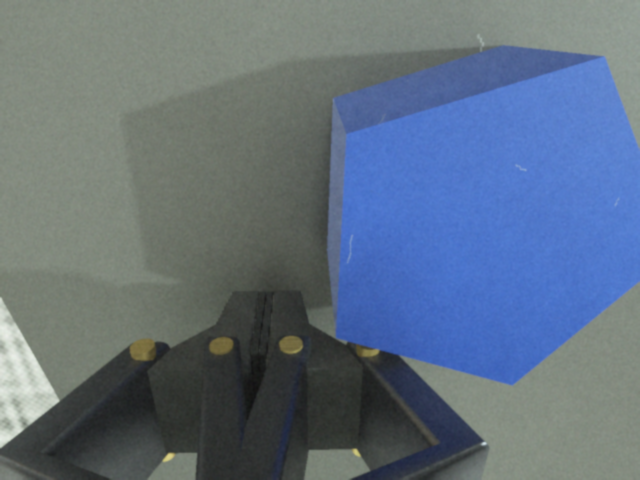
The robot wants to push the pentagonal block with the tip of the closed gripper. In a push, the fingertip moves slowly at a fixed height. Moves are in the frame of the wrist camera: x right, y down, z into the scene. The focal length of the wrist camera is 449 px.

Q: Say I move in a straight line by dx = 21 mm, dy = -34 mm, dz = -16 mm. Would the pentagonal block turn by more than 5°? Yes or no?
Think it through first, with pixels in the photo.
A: The push goes from (268, 328) to (357, 187).
In the photo, it goes mostly up.
The center of mass is at (460, 209). Projected to the push's height, it's at (445, 191).
The push's line passes left of the center of mass.
Pushing up, left of the center of mass, turns it clockwise.
Answer: Yes

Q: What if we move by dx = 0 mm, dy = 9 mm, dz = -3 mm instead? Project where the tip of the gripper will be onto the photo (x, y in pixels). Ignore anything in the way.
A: (267, 365)
